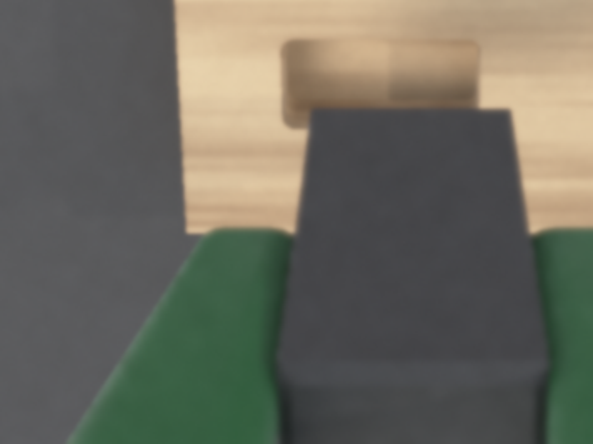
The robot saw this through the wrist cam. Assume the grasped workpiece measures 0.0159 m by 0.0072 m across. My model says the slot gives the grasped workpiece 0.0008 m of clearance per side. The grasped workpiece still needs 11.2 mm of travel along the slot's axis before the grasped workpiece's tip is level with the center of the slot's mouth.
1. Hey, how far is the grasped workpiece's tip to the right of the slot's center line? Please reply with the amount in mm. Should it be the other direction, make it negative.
2.7
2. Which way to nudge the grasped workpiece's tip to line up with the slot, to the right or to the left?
left
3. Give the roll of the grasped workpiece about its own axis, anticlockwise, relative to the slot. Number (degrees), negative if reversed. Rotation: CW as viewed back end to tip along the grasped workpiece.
0.0
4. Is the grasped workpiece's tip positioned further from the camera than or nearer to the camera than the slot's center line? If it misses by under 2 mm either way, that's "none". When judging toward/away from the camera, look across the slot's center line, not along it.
none
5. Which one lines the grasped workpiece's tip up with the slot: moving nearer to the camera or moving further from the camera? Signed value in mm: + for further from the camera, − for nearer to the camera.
0.5
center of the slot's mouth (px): (380, 85)
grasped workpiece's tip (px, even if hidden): (411, 143)
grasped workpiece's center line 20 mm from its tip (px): (412, 289)
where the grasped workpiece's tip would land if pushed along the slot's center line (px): (411, 80)
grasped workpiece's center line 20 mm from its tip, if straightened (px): (410, 288)
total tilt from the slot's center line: 0.3°
